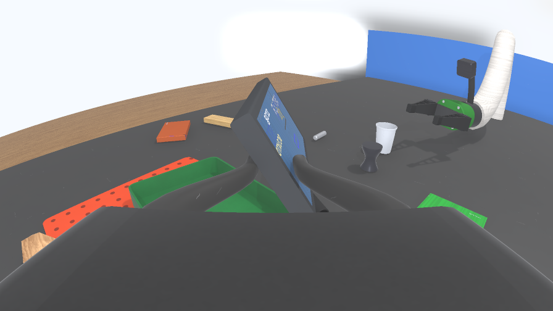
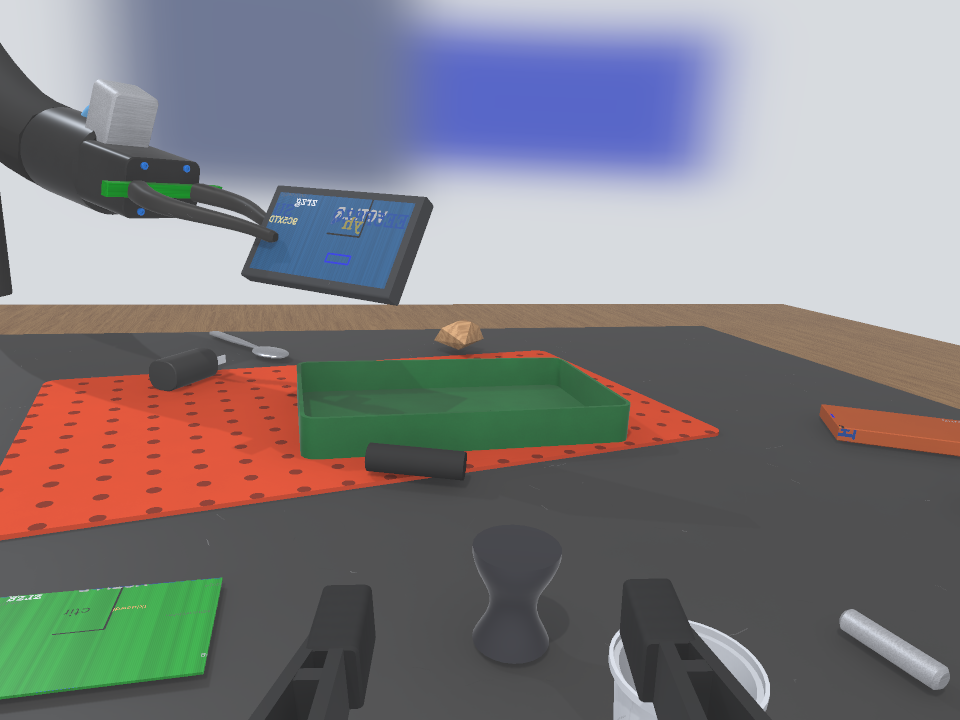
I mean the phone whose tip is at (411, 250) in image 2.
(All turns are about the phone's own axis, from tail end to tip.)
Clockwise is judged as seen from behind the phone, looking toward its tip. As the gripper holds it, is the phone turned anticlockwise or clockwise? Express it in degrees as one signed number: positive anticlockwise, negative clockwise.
+31

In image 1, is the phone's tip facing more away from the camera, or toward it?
Away

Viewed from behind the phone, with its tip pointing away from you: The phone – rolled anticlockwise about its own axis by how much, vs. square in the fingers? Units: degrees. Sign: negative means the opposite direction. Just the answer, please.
+31

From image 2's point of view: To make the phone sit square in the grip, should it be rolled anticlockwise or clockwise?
Anticlockwise

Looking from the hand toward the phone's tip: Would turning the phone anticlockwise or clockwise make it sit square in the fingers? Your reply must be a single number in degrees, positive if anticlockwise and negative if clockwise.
-31
